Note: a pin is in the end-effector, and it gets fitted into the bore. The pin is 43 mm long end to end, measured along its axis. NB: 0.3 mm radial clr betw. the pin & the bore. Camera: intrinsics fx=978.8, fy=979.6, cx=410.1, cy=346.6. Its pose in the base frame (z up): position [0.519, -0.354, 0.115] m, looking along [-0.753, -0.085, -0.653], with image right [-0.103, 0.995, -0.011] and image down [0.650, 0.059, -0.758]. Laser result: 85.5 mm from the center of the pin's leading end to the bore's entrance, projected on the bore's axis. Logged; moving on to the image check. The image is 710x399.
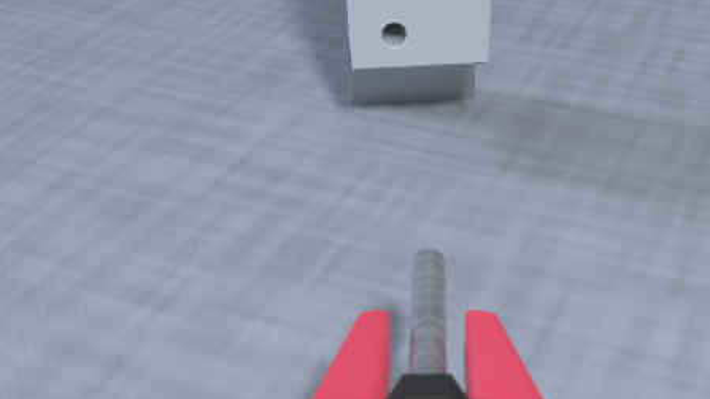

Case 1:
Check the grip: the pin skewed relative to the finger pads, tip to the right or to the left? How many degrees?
0°
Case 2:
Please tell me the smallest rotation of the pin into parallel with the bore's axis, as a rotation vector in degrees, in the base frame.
[-2, 9, 6]
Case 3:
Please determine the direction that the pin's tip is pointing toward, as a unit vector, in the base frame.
[-0.98, -0.08, -0.15]
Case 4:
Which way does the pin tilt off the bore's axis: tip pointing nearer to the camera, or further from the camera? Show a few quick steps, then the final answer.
Tip at [429, 262]
30 mm back along its center line: [427, 369]
If it were straight, that would be at [453, 396]
The difference has a component of 28.3 px nearer to the camera
At about 5.62 px/mm, that's 28.3 / 5.62 = 5.0 mm
Its rear end leans asin(5.0 / 30) = 10° that way, so its tip points further from the camera
So: further
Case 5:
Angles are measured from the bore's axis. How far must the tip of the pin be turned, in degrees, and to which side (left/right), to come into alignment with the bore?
5 degrees, left
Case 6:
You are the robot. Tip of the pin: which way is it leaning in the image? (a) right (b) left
a
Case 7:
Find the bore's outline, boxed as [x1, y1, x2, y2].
[382, 23, 406, 47]
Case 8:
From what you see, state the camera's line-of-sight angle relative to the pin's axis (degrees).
27°
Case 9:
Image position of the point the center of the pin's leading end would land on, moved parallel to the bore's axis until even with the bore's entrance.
[388, 35]
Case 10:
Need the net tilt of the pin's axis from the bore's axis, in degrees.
11°
